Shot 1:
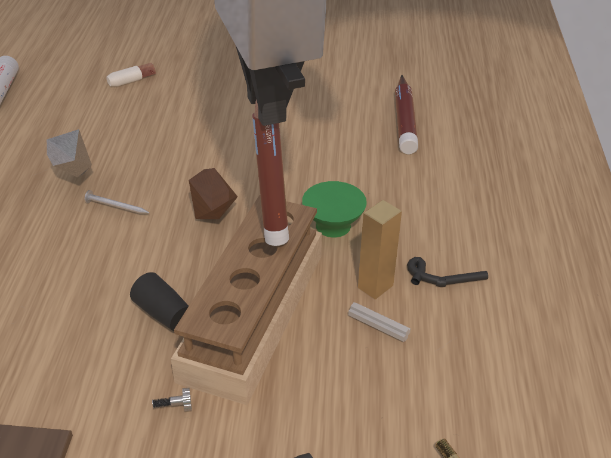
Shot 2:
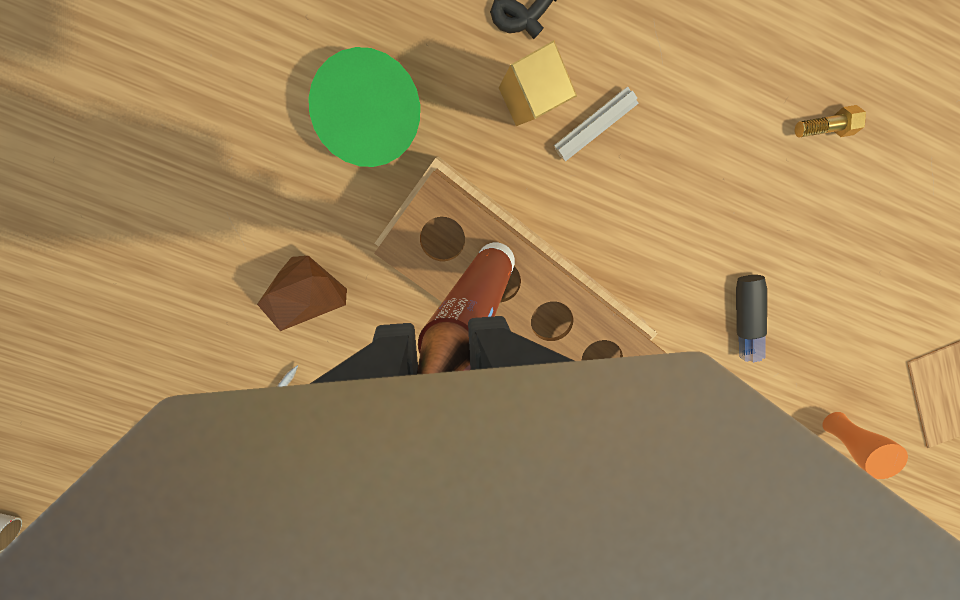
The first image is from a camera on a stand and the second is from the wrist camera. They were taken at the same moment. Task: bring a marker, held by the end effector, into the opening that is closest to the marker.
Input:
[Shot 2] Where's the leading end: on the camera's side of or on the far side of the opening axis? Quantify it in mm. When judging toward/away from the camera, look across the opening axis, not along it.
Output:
10.6 mm to the camera's side
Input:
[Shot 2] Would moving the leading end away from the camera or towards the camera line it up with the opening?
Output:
away
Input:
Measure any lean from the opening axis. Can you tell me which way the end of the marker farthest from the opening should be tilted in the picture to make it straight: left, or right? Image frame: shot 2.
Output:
Right
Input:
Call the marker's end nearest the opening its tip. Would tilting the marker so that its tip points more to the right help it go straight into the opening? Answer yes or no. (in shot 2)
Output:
no
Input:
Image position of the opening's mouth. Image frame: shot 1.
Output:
(262, 247)
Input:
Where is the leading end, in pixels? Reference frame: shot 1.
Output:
(277, 240)
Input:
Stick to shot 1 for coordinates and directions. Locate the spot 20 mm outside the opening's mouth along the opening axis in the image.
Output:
(262, 225)
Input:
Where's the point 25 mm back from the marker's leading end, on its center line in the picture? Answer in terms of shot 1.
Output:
(274, 208)
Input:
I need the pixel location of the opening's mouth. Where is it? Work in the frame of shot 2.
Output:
(499, 281)
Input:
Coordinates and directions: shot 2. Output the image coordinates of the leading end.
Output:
(496, 260)
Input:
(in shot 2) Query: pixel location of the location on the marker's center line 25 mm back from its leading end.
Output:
(487, 275)
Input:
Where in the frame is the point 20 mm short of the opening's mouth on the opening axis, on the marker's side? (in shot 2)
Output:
(501, 295)
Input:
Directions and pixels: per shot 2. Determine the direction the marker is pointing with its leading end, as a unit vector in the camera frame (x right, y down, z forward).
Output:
[0.17, -0.32, 0.93]
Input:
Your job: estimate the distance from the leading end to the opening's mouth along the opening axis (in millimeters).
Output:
2.5
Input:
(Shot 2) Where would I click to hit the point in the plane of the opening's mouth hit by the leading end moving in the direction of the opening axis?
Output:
(495, 258)
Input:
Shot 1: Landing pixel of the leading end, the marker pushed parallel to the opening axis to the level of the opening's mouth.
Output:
(277, 243)
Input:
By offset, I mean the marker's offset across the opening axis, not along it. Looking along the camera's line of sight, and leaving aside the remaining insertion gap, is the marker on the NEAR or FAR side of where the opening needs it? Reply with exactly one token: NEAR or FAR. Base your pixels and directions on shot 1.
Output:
FAR
